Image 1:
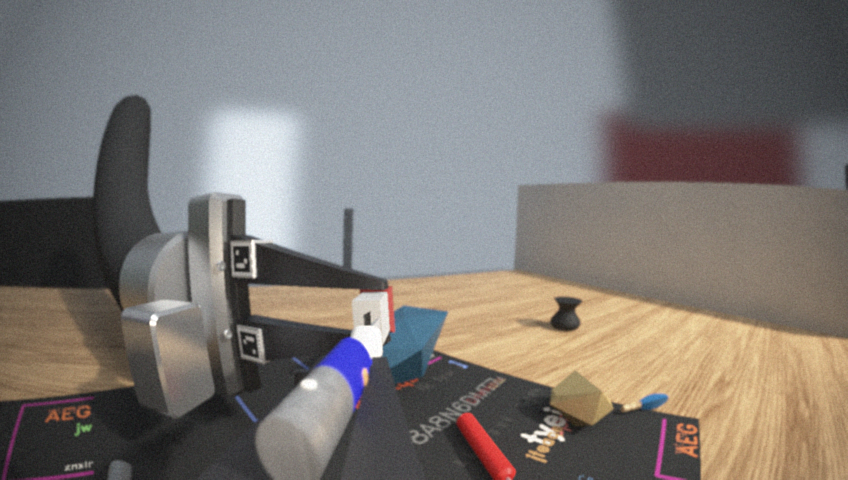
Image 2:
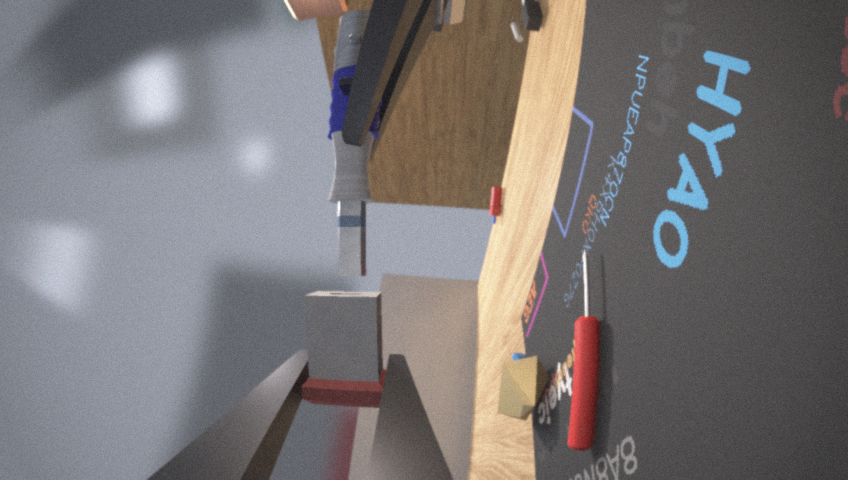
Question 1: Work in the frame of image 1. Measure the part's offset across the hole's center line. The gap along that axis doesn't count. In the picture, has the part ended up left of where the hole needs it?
No
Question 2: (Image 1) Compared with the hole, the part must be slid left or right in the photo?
Left
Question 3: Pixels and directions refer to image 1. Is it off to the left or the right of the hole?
right
